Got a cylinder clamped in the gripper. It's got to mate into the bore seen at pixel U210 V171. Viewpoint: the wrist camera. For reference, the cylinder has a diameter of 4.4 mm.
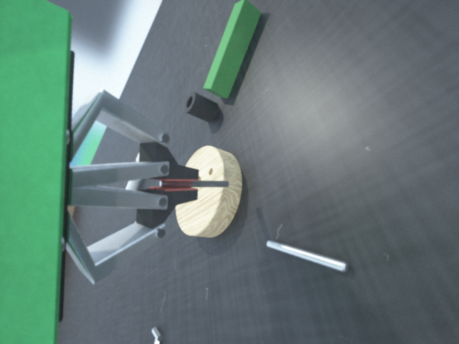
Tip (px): x=227, y=184
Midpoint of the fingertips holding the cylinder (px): x=189, y=183
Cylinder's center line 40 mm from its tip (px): x=170, y=183
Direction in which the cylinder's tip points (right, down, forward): [0.80, 0.04, 0.60]
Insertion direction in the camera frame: [0.78, 0.24, 0.57]
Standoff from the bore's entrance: 1.7 mm
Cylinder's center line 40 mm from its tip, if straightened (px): x=172, y=169
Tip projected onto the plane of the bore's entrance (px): x=229, y=184
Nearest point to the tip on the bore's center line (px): x=208, y=171
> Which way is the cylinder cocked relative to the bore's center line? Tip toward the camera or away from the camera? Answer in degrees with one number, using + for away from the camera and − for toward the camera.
2
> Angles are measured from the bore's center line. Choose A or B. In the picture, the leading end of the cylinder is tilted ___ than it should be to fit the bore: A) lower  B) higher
B
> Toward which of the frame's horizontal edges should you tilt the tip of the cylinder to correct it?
Toward the bottom edge
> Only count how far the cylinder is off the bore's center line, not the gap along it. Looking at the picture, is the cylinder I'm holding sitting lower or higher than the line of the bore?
lower
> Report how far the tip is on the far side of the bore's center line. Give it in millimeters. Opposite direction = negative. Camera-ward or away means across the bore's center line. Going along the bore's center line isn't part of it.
-29.2
